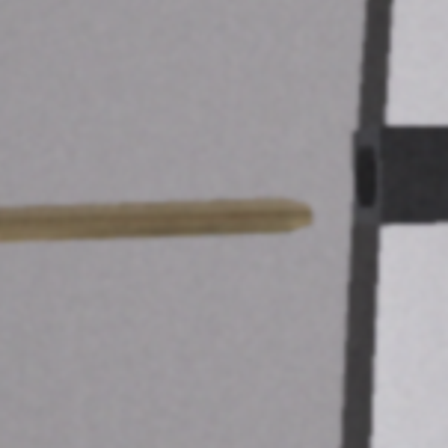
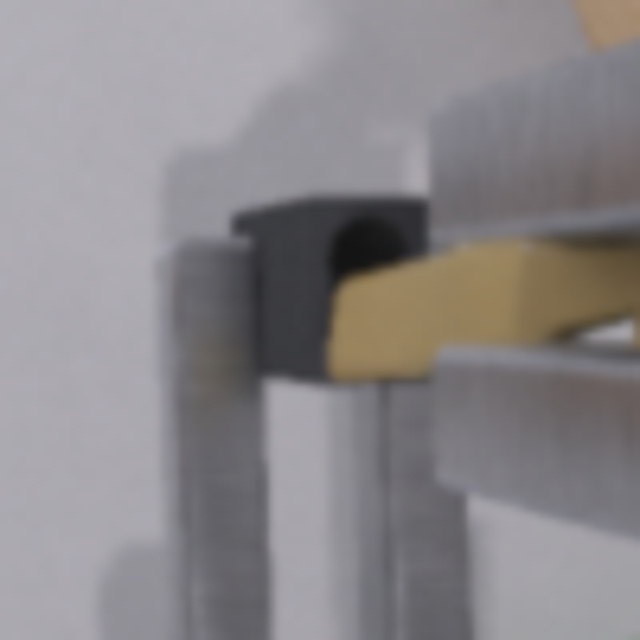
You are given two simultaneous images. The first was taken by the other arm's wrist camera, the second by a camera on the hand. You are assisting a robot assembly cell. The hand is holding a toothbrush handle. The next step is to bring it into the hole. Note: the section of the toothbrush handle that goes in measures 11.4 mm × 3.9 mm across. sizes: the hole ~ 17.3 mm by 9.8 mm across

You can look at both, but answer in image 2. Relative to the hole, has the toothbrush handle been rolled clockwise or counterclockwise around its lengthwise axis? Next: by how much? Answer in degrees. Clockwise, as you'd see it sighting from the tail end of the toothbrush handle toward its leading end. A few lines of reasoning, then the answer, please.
Across its leading end, its midline runs from (338, 361) to (346, 301)
Matched to the hole, that would run from (343, 362) to (341, 301)
So it's rolled about 9° clockwise
Answer: clockwise, 9°

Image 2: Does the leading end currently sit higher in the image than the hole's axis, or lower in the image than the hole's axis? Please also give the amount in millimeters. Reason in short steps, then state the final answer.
Leading end at (342, 331), hole at (369, 289)
Gap along the axis ≈ 9.5 mm
Pushed straight in, it lands at (324, 330)
Its miss has a component of 41.1 px toward the bottom of the picture
Scale that way ≈ 8.62 px/mm
Offset = 41.1 / 8.62 = 4.8 mm
Answer: lower, 4.8 mm

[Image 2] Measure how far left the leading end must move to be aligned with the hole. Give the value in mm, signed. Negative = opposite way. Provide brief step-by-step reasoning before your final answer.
Leading end at (342, 331), hole at (369, 289)
Gap along the axis ≈ 9.5 mm
Pushed straight in, it lands at (324, 330)
Its miss has a component of 45.0 px left
Scale that way ≈ 8.4 px/mm
Offset = 45.0 / 8.4 = 5.4 mm
Answer: -5.4

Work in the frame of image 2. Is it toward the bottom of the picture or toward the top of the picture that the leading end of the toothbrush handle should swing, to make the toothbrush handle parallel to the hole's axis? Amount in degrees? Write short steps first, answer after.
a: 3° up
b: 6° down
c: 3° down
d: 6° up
Leading end at (342, 331)
50 mm back along its center line: (457, 311)
If it were straight, that would be at (463, 337)
The difference has a component of 25.9 px toward the top of the picture
At about 10.94 px/mm, that's 25.9 / 10.94 = 2.4 mm
Its tail end leans asin(2.4 / 50) = 3° that way, so its leading end points toward the bottom of the picture
Answer: a

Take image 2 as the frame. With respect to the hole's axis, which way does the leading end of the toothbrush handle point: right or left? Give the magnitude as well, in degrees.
right, 1°

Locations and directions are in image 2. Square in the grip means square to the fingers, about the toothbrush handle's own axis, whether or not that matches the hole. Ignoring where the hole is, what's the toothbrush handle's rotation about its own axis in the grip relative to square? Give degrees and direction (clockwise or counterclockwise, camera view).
9° clockwise

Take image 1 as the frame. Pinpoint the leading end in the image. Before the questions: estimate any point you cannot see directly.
(310, 213)

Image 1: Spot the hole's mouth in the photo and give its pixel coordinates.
(365, 176)

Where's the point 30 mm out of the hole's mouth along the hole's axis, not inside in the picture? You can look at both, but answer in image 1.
(171, 179)

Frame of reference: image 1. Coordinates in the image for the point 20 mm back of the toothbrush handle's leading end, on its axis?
(176, 218)

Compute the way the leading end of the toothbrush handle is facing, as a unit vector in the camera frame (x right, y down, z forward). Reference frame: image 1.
[0.96, -0.03, 0.27]

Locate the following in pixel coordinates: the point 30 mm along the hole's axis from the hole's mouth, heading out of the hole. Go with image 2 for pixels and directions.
(436, 287)

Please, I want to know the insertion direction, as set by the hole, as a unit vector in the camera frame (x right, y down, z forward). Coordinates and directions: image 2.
[-0.21, -0.01, 0.98]

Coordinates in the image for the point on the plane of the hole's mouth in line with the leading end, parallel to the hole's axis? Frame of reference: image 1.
(372, 212)
